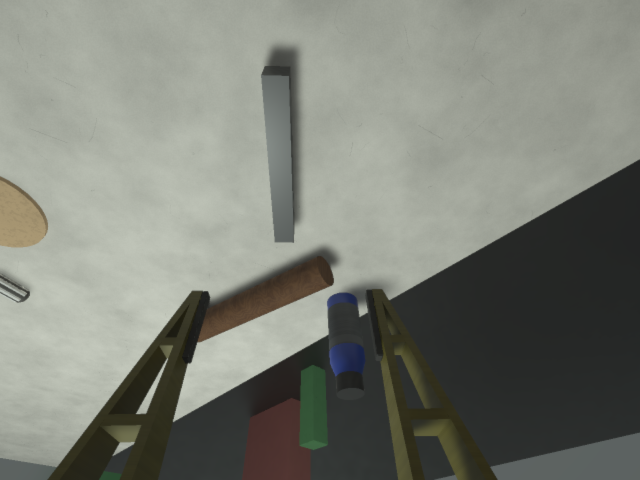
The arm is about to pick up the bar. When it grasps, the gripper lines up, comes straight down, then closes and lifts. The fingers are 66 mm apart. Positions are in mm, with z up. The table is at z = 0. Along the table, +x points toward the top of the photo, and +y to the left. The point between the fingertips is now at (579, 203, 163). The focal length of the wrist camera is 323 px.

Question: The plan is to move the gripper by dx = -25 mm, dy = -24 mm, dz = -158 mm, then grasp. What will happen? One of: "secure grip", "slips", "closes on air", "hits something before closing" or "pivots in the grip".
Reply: hits something before closing

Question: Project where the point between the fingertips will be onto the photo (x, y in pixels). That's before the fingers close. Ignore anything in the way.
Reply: (327, 164)

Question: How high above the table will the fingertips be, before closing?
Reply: 6 mm

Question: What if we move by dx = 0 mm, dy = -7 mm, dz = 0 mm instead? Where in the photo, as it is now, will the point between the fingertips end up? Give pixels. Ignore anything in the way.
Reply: (305, 292)

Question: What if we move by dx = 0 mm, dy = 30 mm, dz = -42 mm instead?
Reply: (234, 231)

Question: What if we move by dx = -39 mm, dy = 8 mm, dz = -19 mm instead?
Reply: (280, 310)

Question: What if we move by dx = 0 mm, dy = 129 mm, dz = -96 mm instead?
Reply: (94, 178)
